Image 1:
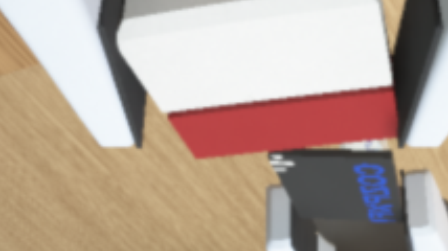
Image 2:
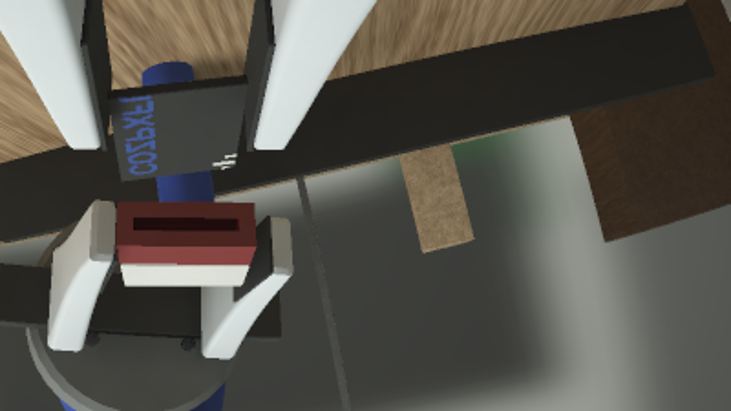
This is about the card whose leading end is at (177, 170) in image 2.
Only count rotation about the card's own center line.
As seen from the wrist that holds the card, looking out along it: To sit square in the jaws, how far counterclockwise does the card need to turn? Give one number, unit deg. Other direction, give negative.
-8.3
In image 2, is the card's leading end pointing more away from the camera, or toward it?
away
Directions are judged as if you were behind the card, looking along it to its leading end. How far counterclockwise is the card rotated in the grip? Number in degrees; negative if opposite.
+8.3
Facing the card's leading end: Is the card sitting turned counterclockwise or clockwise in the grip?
clockwise
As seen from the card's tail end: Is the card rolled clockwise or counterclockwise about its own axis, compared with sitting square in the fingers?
counterclockwise
